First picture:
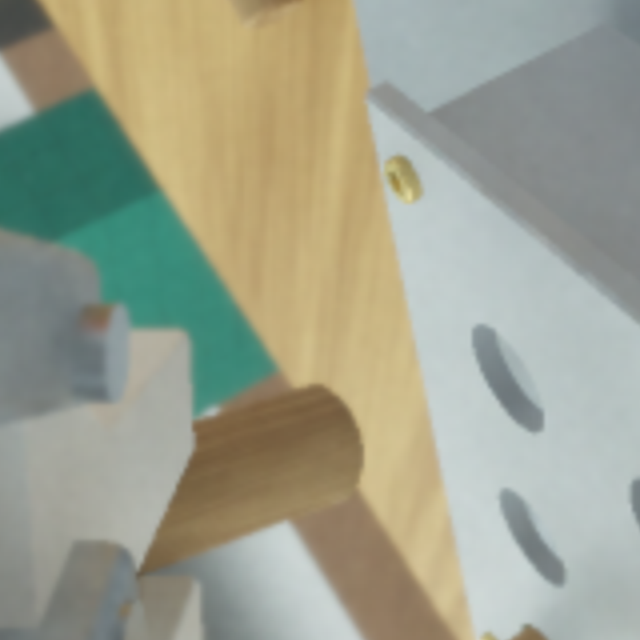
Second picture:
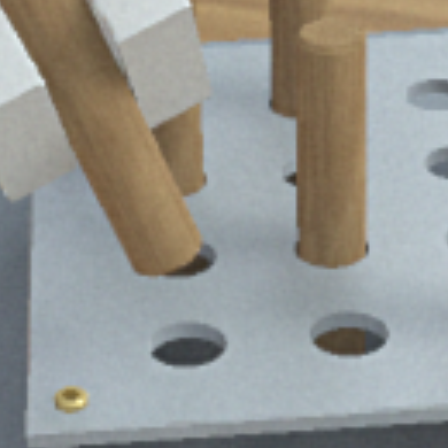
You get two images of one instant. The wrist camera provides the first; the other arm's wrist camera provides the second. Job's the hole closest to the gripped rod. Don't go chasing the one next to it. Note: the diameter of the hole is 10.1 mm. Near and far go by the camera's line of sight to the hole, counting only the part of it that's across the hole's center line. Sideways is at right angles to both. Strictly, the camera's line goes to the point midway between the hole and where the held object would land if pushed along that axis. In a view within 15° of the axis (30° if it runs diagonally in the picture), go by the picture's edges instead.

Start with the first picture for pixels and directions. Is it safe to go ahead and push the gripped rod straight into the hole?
No. Tilt the gripped rod's tail end 10 deg down in the image and 19 deg away from the camera, pivoting on its leading end. Move the gripped rod 2.9 mm down in the image. Then push it straight in.
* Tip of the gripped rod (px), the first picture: [335, 439]
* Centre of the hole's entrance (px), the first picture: [507, 378]
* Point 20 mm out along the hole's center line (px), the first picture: [295, 508]
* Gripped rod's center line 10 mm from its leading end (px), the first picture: [222, 477]
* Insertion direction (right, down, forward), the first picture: [0.81, -0.42, 0.41]
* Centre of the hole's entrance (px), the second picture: [187, 344]
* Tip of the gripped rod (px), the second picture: [169, 257]
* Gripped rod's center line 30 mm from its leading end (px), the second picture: [65, 48]
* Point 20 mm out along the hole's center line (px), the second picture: [180, 209]
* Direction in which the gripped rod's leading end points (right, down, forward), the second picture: [0.39, 0.78, 0.49]
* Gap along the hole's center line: 14.7 mm
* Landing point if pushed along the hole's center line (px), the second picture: [175, 356]
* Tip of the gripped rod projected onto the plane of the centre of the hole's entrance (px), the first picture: [487, 348]
